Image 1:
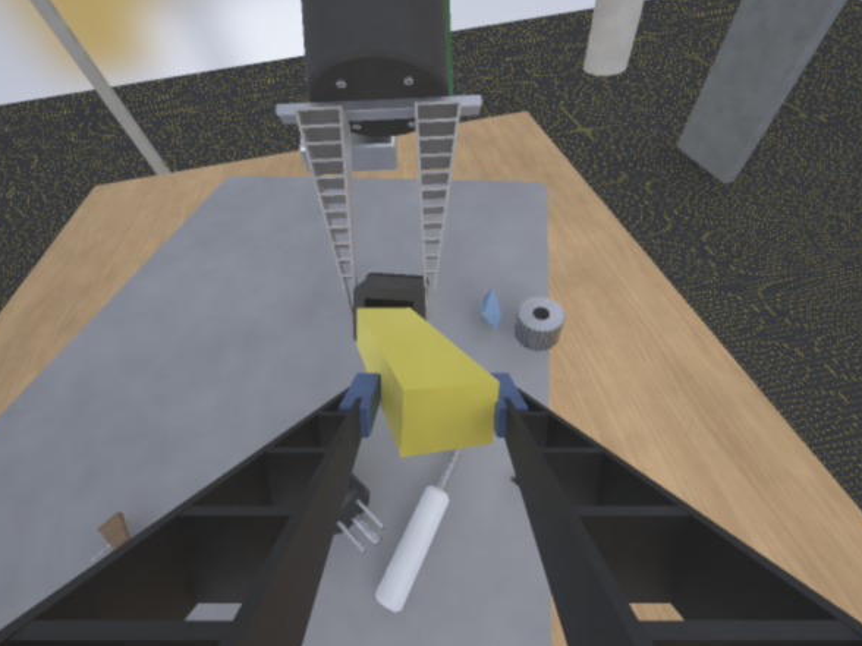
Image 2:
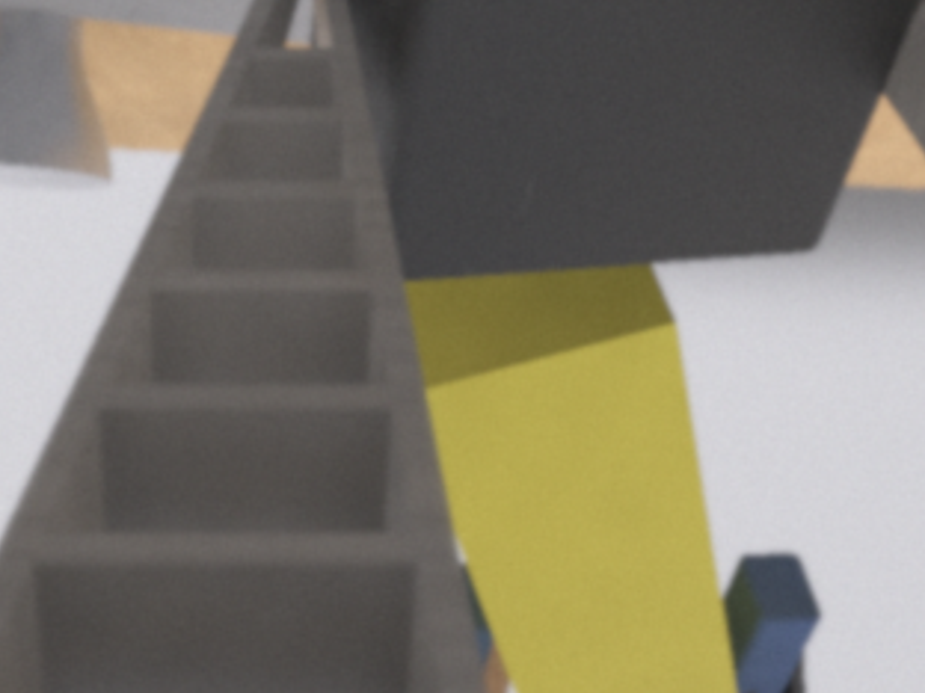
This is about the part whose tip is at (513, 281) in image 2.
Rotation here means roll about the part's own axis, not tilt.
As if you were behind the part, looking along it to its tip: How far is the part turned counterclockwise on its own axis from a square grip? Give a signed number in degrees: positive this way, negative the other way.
-3
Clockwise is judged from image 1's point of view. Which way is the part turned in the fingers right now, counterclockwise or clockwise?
Clockwise
